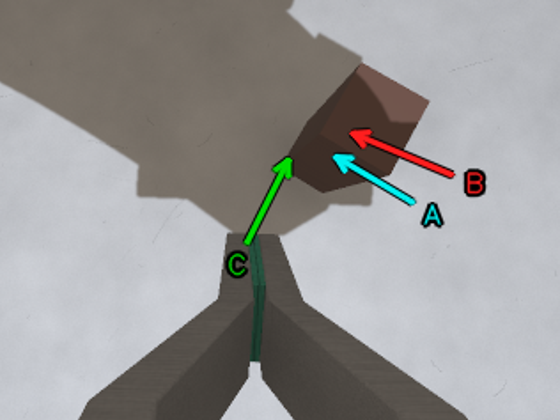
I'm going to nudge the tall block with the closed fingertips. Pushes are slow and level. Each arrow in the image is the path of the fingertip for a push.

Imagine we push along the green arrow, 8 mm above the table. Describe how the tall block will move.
It slides, and turns clockwise by about 25° (seen from above).
